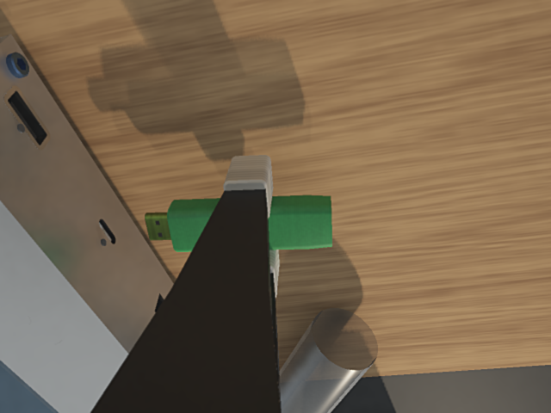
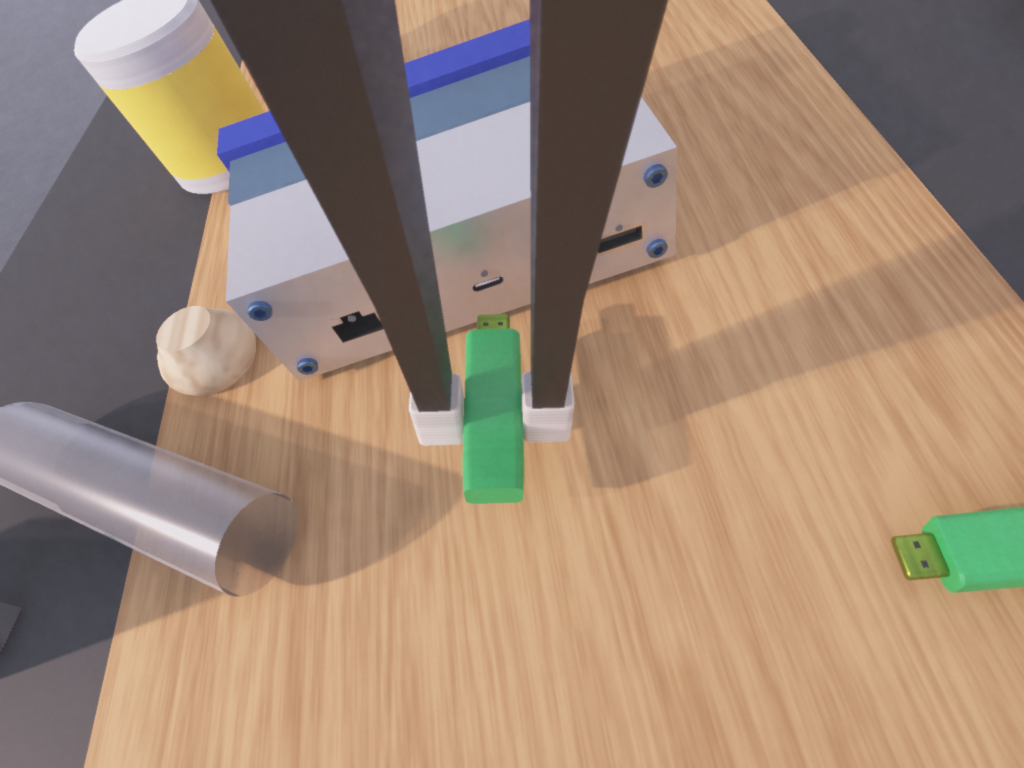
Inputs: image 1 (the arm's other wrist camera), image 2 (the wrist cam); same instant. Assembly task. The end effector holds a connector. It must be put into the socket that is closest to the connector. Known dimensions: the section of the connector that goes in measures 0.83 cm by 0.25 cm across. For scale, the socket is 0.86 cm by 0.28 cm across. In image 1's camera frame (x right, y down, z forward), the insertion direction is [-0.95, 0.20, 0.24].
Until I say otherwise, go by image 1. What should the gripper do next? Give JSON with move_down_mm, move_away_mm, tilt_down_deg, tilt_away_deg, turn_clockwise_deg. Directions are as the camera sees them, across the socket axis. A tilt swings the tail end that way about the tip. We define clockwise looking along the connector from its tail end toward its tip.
{"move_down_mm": -1.0, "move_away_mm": -0.7, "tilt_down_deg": -10, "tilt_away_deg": -8, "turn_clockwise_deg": -11}
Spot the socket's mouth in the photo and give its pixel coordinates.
(107, 231)
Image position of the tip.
(147, 226)
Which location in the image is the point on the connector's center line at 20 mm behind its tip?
(222, 224)
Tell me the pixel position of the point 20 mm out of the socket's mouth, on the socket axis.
(174, 217)
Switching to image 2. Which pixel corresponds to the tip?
(493, 316)
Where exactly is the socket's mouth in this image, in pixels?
(488, 284)
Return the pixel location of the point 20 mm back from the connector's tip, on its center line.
(493, 382)
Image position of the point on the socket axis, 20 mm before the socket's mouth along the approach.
(505, 340)
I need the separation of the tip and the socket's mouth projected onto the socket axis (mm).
12
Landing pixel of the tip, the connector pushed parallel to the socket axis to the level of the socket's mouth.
(483, 285)
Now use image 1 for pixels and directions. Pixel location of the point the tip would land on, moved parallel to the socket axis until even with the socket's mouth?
(109, 234)
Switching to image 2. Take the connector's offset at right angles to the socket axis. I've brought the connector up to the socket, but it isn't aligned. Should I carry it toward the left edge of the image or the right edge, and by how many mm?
The right edge, 1 mm
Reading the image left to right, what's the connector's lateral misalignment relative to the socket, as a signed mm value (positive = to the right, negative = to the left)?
-1 mm
